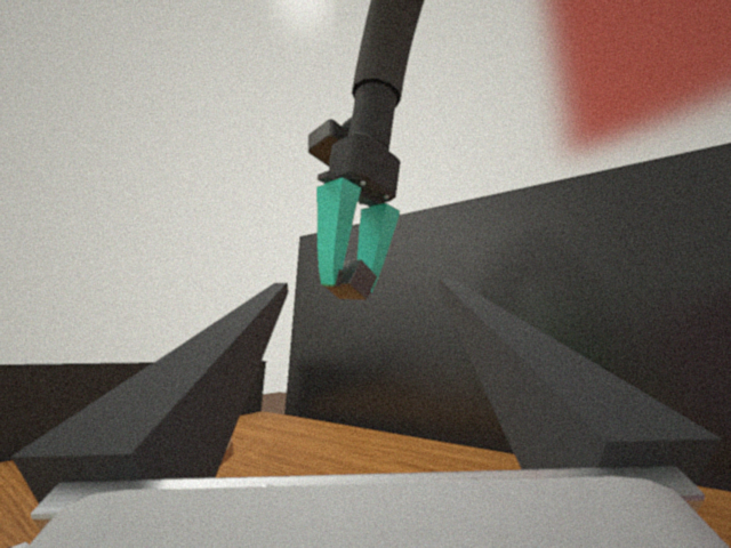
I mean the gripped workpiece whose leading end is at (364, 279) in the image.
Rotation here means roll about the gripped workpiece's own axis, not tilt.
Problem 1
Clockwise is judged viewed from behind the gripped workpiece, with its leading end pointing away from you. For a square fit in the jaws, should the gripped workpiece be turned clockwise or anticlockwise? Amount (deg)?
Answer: clockwise, 25°
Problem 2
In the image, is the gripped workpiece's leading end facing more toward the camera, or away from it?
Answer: toward
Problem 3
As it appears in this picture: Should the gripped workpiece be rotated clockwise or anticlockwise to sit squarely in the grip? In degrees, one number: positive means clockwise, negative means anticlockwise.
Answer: -25
